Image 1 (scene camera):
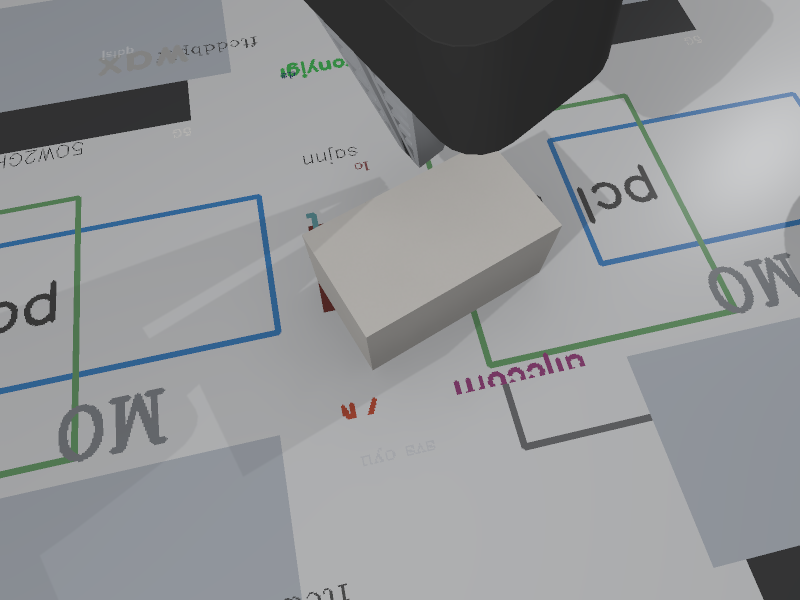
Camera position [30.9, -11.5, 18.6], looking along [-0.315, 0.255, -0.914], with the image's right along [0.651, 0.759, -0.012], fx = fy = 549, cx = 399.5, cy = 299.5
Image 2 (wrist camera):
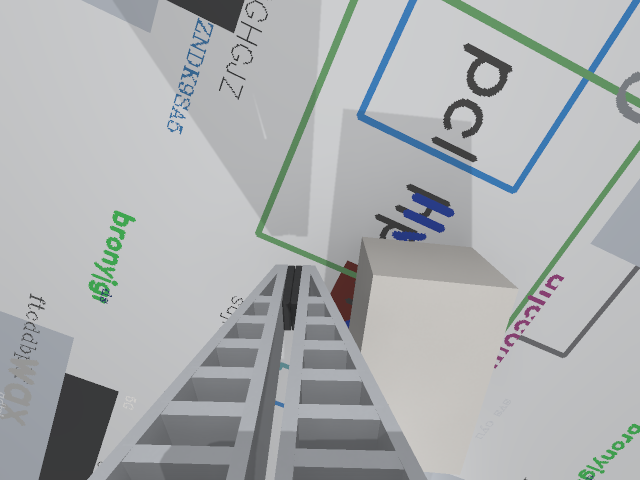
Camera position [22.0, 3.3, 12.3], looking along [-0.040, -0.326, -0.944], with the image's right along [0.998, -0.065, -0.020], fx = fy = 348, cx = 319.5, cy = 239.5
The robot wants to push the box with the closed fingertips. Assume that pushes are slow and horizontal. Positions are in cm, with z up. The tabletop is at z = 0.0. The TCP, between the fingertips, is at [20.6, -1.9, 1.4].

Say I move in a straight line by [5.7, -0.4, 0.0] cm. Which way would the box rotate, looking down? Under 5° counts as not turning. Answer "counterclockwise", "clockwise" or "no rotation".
clockwise

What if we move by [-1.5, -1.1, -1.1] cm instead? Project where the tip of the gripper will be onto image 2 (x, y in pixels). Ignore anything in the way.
[260, 293]

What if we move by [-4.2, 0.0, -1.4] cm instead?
[190, 268]
